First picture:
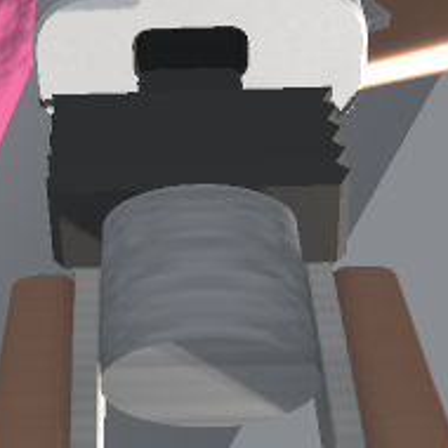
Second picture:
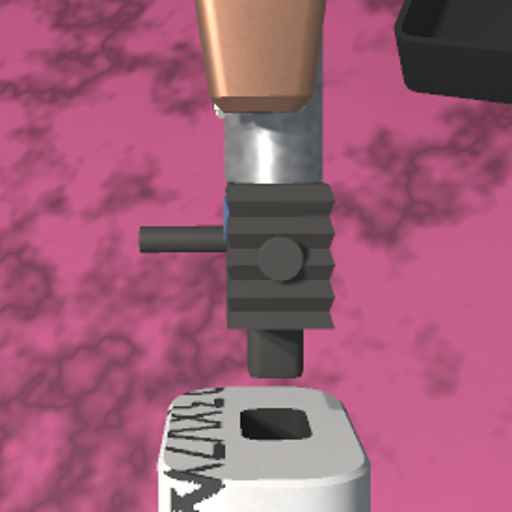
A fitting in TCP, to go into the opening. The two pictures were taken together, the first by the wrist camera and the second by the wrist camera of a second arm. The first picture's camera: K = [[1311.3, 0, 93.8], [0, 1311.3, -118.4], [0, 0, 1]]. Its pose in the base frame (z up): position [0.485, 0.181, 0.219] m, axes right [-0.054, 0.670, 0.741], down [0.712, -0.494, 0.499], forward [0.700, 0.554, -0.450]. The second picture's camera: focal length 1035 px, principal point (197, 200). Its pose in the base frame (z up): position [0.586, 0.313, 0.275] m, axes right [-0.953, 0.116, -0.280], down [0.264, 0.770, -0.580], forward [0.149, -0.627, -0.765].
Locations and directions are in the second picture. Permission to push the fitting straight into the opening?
Yes. It's lined up and straight, so guide it straight in.
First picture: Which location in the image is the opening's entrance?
(190, 55)
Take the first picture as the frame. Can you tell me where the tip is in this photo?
(189, 89)
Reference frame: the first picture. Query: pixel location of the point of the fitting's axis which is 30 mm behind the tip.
(204, 301)
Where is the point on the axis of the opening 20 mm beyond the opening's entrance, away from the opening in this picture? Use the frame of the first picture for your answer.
(200, 177)
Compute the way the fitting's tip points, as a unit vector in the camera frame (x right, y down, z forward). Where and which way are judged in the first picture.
[0.02, -0.48, 0.87]
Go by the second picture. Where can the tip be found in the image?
(273, 367)
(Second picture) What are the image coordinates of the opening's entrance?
(274, 423)
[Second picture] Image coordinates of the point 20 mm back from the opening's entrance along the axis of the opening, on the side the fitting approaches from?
(272, 245)
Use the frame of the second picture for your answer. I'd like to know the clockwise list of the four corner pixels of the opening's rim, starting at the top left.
(243, 409), (300, 409), (309, 438), (245, 439)
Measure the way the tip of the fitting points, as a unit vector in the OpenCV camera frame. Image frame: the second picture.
[0.01, 1.00, 0.05]
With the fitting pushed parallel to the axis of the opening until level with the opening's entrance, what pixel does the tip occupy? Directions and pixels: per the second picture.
(274, 422)
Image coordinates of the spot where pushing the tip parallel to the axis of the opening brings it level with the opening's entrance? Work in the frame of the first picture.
(186, 55)
